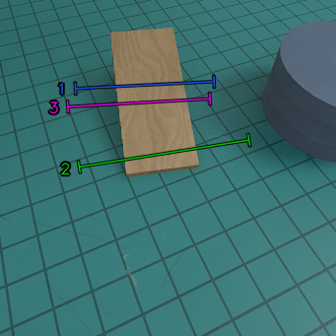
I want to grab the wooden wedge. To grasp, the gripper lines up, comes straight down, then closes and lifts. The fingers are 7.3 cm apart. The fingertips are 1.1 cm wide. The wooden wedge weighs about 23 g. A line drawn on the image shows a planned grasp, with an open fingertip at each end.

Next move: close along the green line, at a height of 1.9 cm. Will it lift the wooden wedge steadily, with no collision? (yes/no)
no
